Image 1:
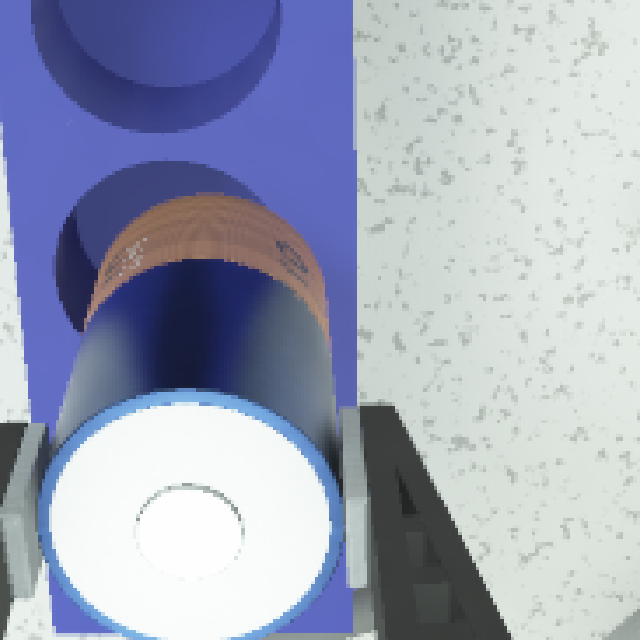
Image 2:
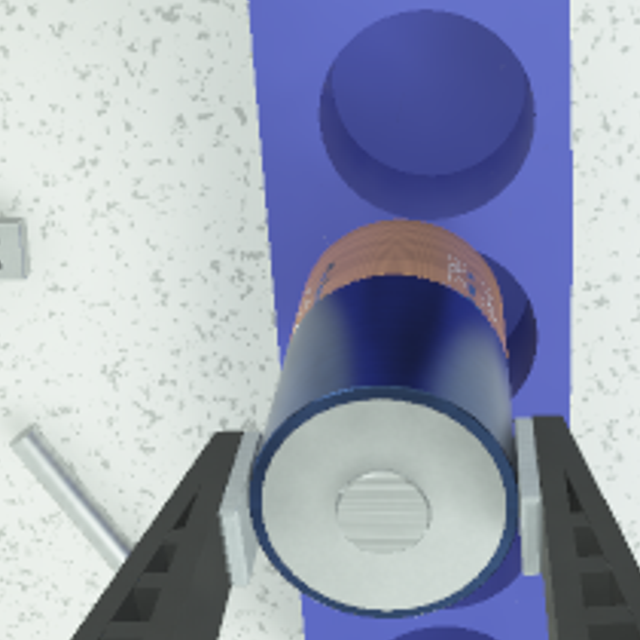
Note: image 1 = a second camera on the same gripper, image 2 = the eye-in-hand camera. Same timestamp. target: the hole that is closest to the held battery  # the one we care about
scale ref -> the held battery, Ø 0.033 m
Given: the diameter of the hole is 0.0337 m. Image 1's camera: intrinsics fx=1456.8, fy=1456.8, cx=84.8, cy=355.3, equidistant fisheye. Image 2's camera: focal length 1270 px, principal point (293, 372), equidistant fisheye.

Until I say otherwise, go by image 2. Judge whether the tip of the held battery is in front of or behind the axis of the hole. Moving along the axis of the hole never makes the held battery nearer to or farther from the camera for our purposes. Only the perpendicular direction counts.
in front
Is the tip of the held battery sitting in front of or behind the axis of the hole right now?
in front
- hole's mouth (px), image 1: (171, 272)
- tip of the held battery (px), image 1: (210, 302)
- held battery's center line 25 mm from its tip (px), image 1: (203, 379)
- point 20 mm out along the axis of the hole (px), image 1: (162, 330)
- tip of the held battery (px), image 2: (402, 314)
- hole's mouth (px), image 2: (436, 339)
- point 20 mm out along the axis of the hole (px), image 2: (434, 393)
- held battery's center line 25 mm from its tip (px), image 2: (396, 380)
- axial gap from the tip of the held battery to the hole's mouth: 0.1 mm
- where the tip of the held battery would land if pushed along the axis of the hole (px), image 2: (402, 314)
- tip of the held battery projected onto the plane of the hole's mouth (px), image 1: (210, 301)
